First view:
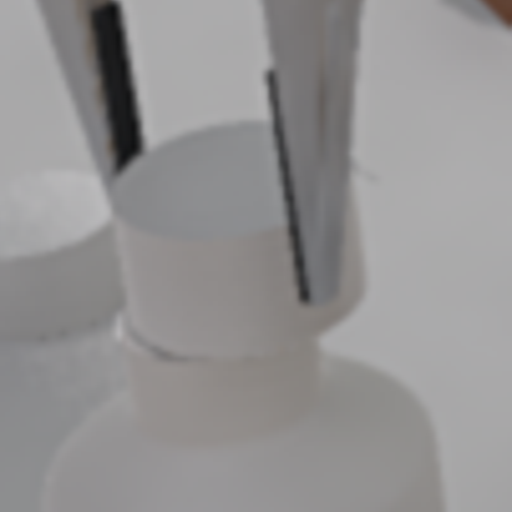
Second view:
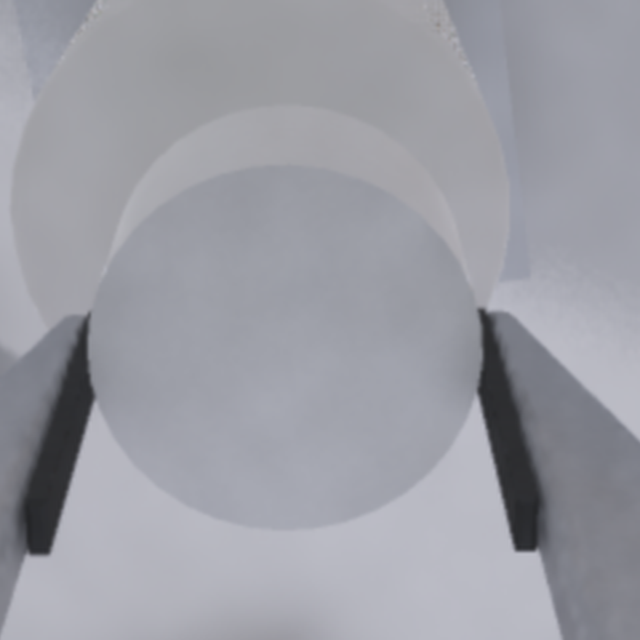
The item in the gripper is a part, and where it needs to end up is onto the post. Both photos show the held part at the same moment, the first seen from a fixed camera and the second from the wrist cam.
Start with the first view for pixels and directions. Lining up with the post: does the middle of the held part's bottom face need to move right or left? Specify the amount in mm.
left, 4 mm

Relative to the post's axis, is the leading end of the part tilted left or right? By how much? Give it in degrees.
0 degrees
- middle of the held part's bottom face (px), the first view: (250, 297)
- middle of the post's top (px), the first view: (215, 305)
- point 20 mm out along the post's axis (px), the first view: (193, 170)
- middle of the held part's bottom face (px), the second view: (287, 273)
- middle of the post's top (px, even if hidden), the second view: (252, 306)
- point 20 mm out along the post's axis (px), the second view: (244, 403)
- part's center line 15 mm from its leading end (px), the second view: (285, 340)
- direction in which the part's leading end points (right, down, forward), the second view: [0.01, -0.29, 0.96]
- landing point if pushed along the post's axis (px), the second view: (287, 270)
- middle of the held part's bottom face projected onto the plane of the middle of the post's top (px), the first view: (251, 300)

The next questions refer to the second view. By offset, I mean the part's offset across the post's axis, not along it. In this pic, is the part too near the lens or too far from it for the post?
Too near

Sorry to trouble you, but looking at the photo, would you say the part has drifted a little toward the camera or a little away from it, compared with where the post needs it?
toward
